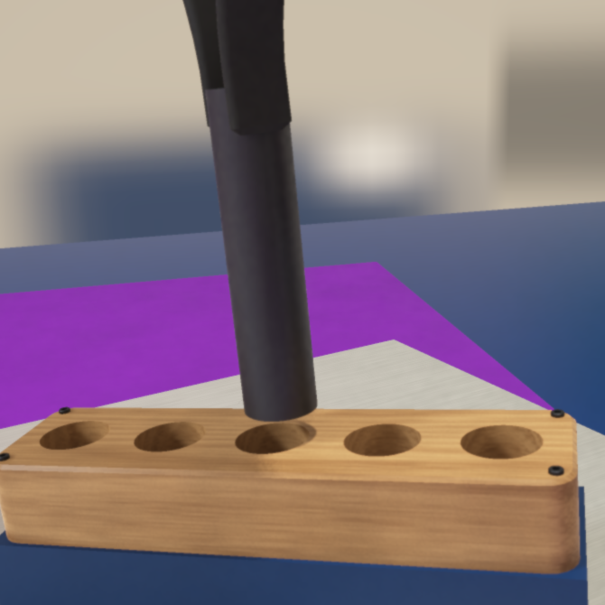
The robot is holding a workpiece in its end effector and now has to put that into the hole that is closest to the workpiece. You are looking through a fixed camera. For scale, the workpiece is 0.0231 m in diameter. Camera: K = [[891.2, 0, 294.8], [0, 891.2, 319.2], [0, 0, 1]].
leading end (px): [281, 407]
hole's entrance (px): [272, 437]
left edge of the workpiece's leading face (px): [244, 411]
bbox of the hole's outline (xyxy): [234, 422, 308, 454]
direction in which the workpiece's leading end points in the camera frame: [0.10, 0.96, 0.27]
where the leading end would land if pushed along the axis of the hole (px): [284, 437]
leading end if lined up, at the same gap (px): [268, 407]
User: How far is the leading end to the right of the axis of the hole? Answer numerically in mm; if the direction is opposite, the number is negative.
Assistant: 4
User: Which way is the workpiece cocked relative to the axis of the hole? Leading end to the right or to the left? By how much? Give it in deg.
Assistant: left, 1 deg
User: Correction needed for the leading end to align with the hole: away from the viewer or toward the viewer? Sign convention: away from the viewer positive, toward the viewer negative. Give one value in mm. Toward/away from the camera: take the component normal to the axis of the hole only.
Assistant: 1
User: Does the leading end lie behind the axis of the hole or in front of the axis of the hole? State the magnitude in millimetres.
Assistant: in front, 1 mm
